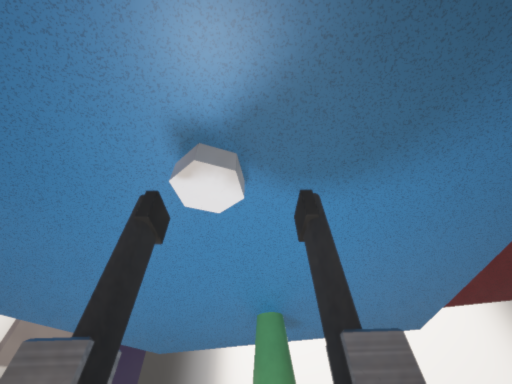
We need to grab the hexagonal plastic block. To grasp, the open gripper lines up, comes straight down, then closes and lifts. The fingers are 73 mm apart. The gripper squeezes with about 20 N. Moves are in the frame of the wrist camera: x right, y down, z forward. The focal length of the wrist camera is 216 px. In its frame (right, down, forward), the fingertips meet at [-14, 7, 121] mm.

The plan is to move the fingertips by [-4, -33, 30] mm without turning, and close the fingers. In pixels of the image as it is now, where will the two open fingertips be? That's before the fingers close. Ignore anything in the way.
[178, 154] and [283, 154]

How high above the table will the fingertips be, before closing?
8 mm

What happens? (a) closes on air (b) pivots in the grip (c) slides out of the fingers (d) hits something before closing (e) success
d

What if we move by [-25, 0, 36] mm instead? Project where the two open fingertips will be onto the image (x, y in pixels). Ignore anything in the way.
[151, 202] and [252, 201]

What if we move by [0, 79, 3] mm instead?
[167, 344] and [295, 341]
